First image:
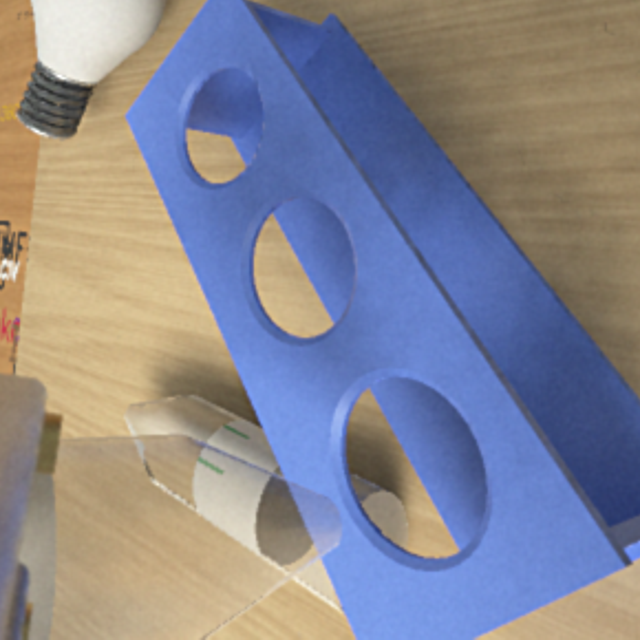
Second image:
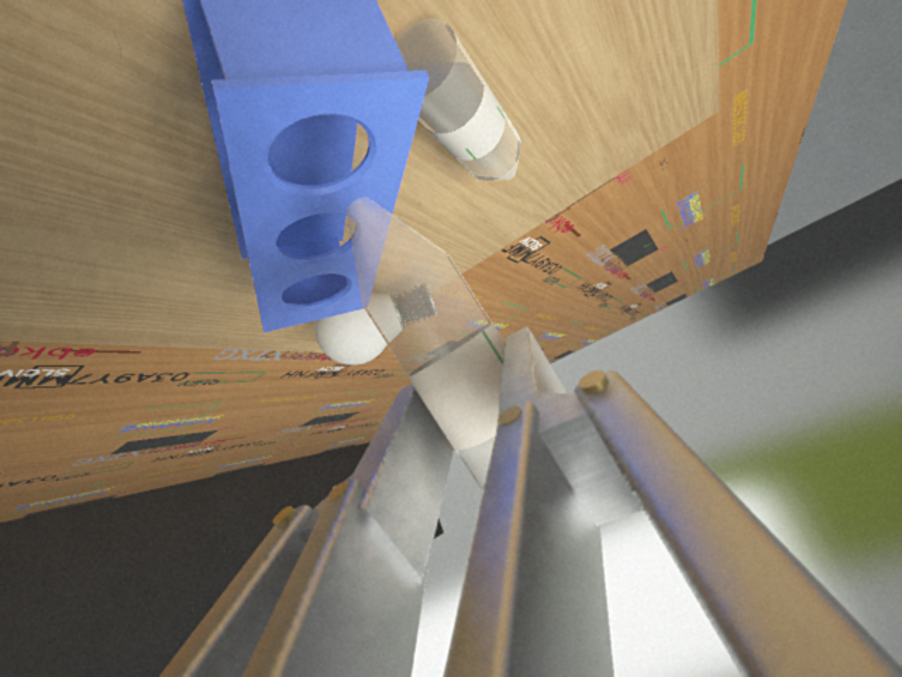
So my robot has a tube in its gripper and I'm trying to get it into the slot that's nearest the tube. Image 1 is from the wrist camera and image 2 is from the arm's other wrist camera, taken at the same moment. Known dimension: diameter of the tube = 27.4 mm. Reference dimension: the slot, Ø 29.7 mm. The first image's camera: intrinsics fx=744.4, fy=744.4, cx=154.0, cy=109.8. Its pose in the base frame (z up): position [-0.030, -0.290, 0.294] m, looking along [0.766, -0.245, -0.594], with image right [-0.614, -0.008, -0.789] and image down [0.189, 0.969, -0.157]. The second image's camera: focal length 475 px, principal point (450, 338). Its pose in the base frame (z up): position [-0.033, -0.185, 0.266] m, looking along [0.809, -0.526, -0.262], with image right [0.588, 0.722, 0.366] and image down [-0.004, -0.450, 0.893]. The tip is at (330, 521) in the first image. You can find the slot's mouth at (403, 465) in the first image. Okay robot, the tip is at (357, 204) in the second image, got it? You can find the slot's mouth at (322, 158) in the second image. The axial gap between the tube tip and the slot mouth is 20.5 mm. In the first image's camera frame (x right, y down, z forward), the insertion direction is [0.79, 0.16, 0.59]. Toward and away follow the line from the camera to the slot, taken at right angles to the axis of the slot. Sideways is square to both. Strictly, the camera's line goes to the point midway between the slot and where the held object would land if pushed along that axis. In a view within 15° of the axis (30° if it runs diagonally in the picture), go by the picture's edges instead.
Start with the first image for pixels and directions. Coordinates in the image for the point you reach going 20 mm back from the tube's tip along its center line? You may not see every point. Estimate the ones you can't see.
(214, 530)
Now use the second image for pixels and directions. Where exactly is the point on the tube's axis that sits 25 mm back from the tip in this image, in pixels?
(406, 282)
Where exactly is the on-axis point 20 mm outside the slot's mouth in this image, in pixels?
(343, 215)
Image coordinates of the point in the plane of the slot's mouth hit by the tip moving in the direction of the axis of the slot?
(334, 144)
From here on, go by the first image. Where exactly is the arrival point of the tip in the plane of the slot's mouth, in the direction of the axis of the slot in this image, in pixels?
(405, 501)
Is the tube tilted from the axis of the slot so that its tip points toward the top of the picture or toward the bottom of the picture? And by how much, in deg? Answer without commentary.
7 deg down
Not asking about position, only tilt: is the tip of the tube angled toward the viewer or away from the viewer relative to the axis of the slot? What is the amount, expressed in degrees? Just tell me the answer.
19 deg toward
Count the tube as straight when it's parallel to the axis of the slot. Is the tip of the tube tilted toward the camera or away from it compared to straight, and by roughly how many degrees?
Toward the camera, 19°
